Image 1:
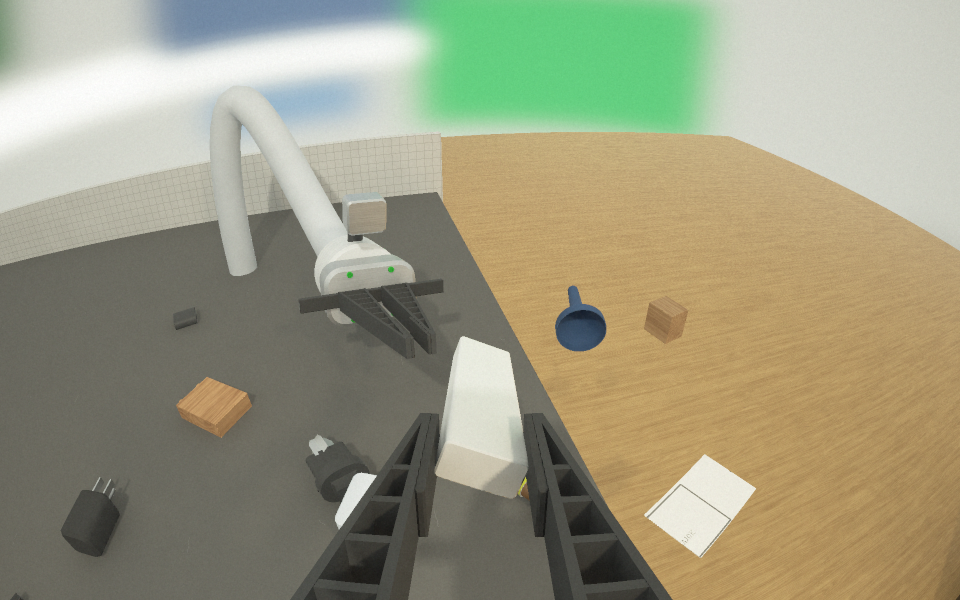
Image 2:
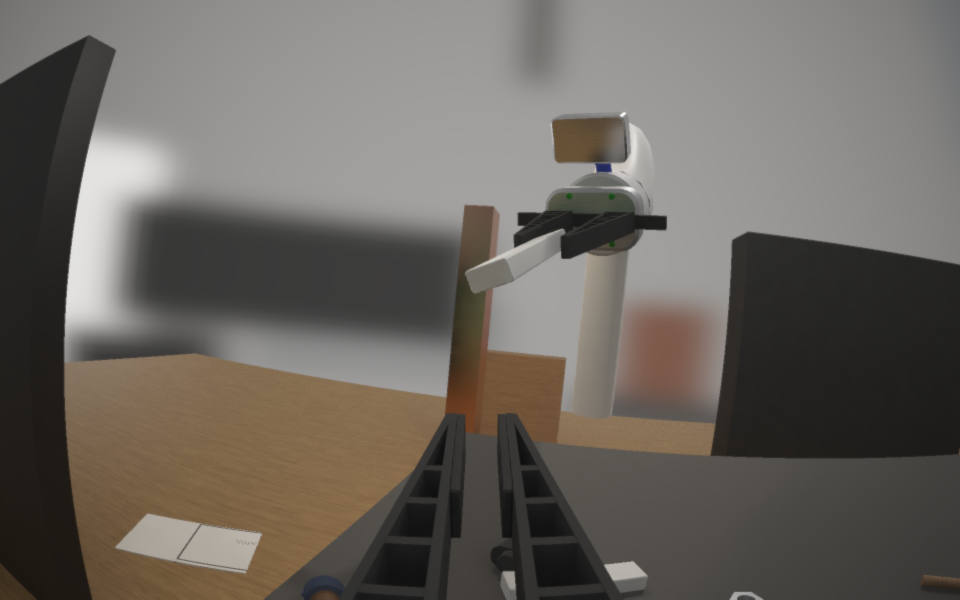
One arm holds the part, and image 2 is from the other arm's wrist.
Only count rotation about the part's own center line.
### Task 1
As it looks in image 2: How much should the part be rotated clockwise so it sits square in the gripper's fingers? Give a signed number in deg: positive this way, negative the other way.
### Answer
20
